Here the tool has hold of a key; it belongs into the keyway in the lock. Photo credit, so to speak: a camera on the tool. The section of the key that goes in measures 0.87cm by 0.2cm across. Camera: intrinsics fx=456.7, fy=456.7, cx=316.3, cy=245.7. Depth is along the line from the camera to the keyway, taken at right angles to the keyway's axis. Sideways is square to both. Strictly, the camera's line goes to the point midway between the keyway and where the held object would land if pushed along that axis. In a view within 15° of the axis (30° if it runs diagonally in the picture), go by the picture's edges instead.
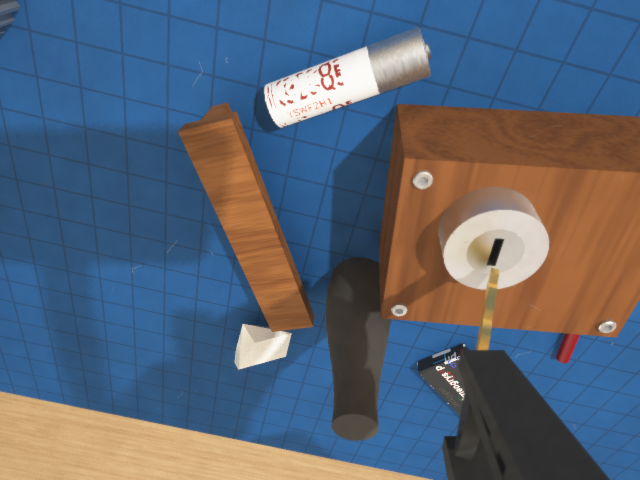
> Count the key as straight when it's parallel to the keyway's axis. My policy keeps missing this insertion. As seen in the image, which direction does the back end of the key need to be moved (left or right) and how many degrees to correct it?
Right, 17 degrees
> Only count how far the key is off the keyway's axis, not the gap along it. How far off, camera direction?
4.2 mm too far from the camera.
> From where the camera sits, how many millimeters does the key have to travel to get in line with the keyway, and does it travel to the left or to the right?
1.8 mm, to the right
